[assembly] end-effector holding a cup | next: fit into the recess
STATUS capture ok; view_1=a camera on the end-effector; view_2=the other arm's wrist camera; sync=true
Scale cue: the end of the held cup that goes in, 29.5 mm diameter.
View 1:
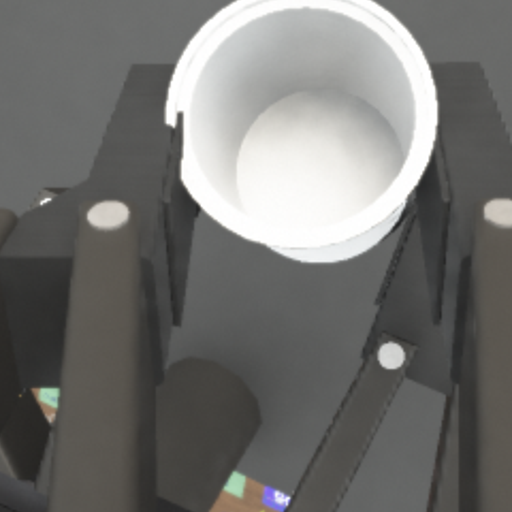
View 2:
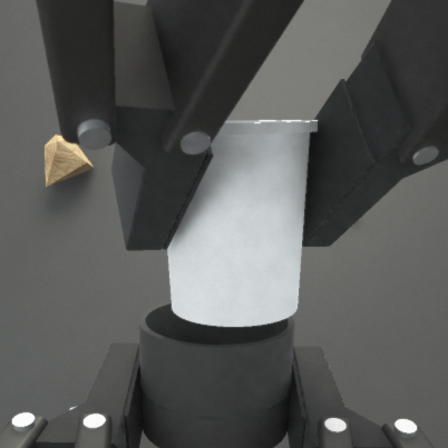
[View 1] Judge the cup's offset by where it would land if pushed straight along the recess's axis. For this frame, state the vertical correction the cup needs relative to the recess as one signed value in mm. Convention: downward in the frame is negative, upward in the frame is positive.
+9.5 mm

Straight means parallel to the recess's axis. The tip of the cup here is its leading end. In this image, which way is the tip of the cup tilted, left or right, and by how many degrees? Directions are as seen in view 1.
Right, 2 degrees

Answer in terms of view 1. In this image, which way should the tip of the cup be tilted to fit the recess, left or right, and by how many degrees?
Left, 2 degrees
